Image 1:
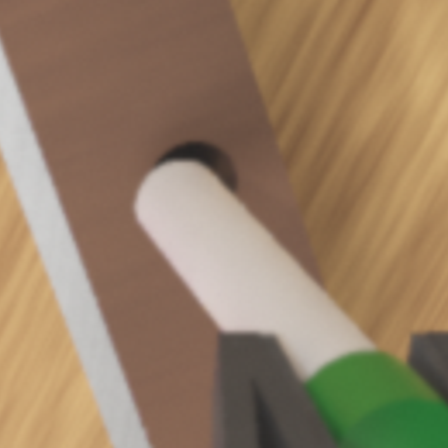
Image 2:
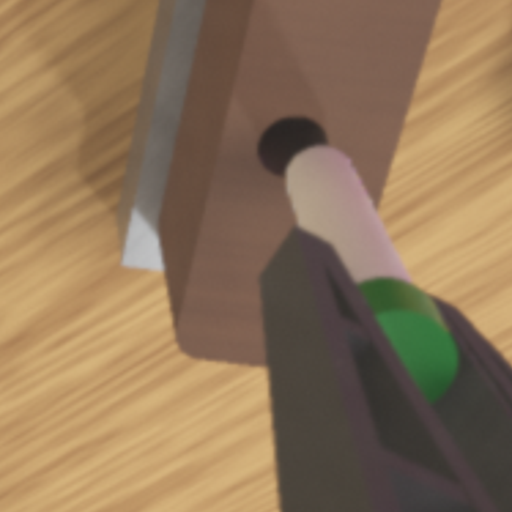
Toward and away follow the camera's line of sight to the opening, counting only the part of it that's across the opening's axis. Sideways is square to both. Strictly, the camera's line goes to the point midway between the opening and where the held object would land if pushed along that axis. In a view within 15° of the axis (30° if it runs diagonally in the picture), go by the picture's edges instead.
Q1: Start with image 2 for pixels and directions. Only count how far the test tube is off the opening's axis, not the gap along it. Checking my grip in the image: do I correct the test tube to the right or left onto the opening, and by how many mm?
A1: Left, 2 mm
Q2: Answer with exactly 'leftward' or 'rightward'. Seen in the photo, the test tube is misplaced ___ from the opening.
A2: rightward
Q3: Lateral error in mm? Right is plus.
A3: 2 mm
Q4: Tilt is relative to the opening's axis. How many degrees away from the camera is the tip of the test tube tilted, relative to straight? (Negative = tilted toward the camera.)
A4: 10.0°
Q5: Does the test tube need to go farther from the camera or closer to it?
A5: Closer to the camera, by 3 mm.
